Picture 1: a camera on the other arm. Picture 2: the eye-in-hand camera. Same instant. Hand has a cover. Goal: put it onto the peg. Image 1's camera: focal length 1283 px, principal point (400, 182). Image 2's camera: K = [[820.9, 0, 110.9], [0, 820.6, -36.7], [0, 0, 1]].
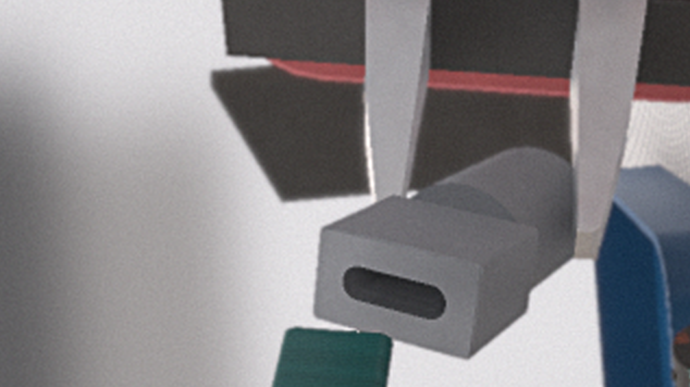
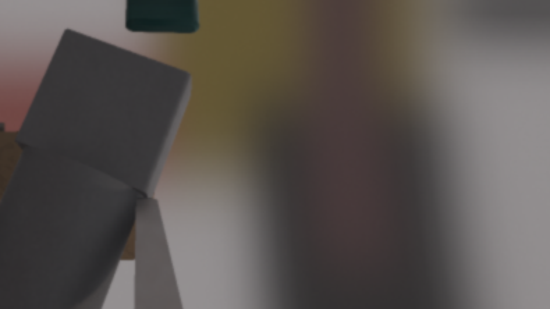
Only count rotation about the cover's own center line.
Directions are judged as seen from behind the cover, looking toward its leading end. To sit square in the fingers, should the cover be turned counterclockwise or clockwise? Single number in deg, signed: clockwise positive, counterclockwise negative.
3.2
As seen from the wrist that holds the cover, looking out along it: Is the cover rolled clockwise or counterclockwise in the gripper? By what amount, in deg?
counterclockwise, 3.2°
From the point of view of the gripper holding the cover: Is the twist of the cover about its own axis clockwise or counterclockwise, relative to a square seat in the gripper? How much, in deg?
counterclockwise, 3.2°
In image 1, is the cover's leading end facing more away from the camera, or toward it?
toward
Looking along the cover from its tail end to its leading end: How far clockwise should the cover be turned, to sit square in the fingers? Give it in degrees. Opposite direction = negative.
3.2
